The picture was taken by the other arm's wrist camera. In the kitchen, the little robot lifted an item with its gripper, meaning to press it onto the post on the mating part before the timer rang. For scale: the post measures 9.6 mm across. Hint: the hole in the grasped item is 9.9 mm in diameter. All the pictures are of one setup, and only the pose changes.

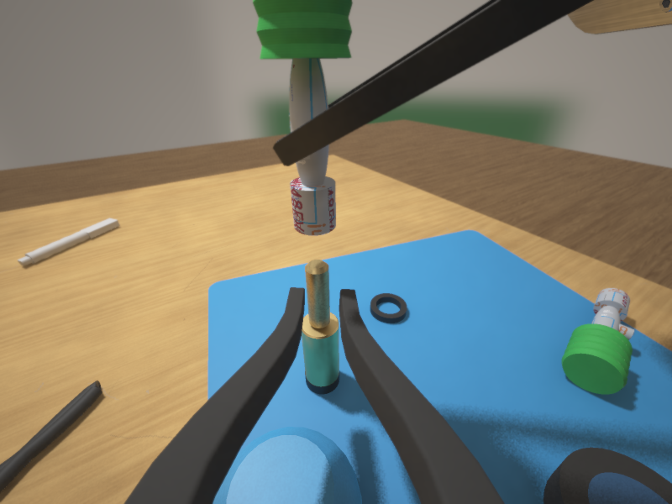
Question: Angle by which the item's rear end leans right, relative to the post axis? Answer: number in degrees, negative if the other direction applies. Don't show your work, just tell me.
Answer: -0.1
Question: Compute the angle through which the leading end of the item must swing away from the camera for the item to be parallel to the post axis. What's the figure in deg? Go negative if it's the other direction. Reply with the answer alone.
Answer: -0.1

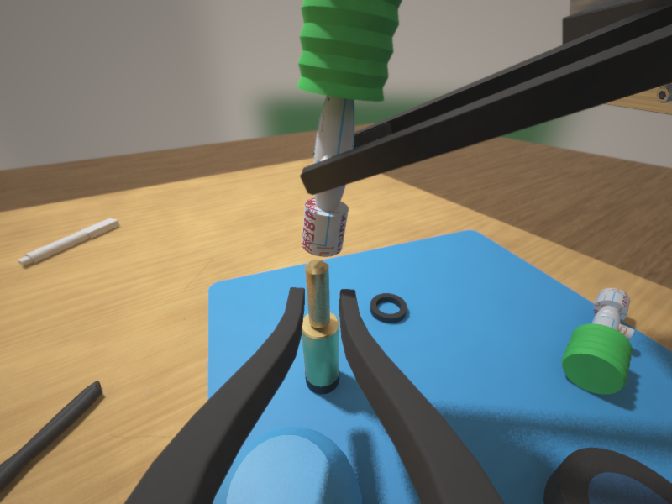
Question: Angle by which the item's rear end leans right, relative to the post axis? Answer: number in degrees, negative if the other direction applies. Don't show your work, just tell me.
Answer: 7.9
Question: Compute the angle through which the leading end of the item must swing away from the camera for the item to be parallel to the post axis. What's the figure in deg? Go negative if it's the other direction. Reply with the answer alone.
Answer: -1.1

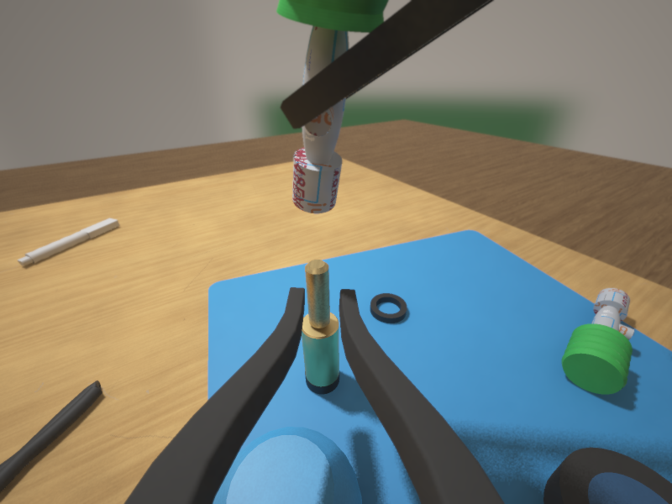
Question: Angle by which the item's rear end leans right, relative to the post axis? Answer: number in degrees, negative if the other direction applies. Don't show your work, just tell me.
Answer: 6.7
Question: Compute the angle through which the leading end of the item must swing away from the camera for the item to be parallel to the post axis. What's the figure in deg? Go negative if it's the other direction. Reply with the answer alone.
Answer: -14.0

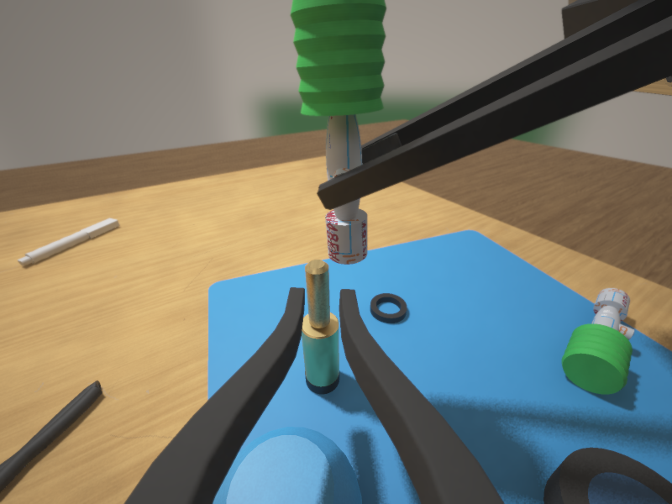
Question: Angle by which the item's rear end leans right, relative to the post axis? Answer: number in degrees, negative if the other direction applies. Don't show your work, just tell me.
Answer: -2.7
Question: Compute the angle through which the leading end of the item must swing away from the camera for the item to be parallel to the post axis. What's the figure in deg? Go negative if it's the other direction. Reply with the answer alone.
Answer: 0.6

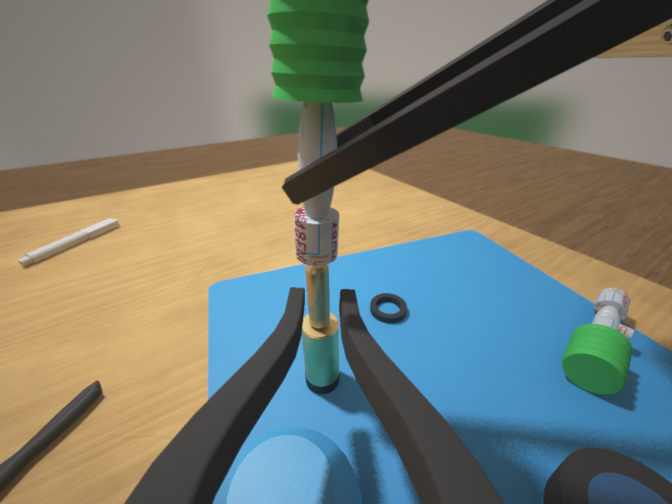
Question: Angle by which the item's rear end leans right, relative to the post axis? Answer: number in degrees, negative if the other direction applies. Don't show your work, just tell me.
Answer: 2.9
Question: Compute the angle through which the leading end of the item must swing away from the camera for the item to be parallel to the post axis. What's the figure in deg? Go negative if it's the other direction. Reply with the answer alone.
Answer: 0.3

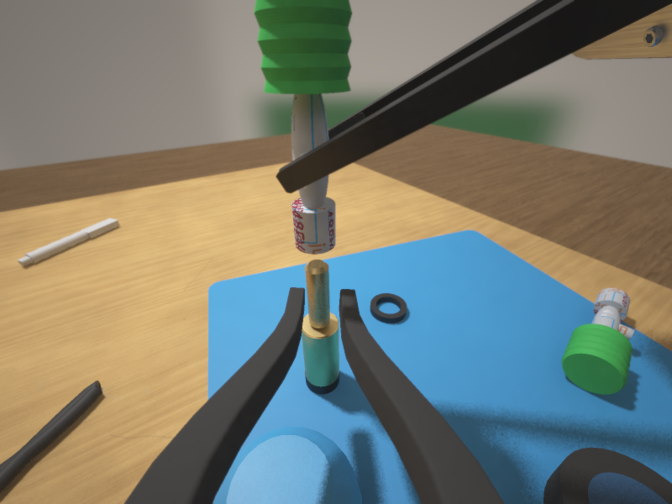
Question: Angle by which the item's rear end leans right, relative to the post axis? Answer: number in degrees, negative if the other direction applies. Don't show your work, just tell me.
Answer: 0.0
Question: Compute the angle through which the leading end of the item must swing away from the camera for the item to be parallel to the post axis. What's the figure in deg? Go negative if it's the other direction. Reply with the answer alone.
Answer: 0.0

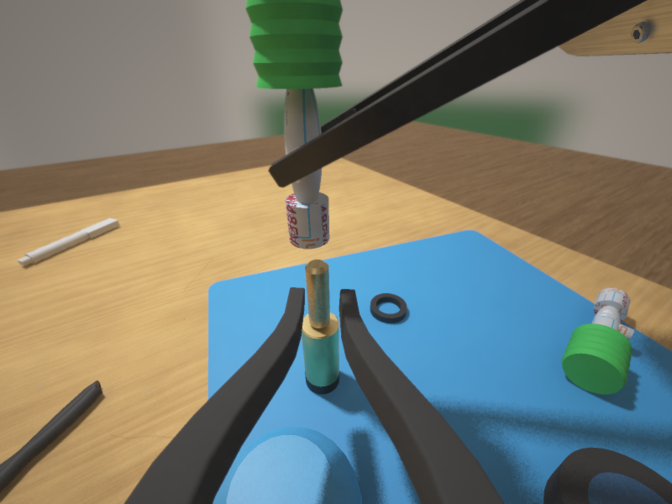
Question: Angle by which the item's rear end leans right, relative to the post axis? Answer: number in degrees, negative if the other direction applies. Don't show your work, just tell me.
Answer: 0.0
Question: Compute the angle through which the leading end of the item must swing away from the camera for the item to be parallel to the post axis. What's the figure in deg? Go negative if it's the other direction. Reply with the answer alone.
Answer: 0.0
